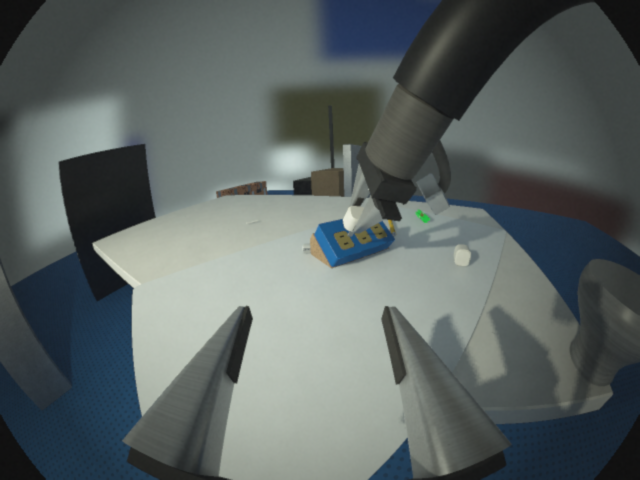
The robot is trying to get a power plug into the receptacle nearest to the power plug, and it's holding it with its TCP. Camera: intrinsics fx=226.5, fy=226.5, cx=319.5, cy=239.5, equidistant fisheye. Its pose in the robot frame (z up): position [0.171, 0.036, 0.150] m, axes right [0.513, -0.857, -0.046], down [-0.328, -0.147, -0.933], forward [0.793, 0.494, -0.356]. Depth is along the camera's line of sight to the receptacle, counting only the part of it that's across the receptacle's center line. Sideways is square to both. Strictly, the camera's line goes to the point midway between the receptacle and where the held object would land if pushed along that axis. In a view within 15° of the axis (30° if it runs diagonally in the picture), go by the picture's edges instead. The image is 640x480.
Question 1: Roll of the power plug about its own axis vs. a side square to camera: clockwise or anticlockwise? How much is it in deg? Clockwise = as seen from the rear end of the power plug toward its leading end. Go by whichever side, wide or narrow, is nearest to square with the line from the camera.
Can't tell exactly from this view: probably between 6° anticlockwise and 38° anticlockwise. A closer look or another angle would help.
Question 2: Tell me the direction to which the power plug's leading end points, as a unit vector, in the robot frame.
[0.37, 0.52, -0.77]
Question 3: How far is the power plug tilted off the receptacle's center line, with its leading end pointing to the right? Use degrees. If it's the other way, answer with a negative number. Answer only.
1
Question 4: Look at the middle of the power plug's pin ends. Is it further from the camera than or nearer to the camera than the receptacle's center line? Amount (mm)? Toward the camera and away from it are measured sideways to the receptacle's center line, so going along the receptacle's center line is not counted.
Nearer, 1.1 mm
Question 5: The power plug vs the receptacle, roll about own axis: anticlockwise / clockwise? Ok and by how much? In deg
Unclear from this view: probably between 44° clockwise and 13° clockwise. A closer look or another angle would help.
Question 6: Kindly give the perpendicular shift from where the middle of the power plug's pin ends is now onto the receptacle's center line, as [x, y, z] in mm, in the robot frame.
[1.2, -0.4, 0.1]
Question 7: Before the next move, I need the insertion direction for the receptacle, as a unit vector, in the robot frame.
[0.29, 0.54, -0.79]
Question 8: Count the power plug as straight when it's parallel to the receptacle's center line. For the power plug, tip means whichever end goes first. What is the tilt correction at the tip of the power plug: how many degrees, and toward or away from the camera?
5° toward the camera
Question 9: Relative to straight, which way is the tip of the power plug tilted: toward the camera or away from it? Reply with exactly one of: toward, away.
away
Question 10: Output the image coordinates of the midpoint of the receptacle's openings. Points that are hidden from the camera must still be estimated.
(344, 239)
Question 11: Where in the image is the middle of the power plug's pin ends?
(348, 232)
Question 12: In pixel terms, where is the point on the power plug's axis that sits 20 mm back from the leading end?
(353, 223)
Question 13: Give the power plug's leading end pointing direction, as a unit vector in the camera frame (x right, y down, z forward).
[-0.22, 0.53, 0.82]
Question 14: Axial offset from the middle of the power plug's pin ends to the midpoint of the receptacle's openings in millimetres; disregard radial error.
19.7 mm
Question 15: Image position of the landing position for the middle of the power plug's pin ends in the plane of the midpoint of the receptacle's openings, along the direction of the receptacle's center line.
(343, 240)
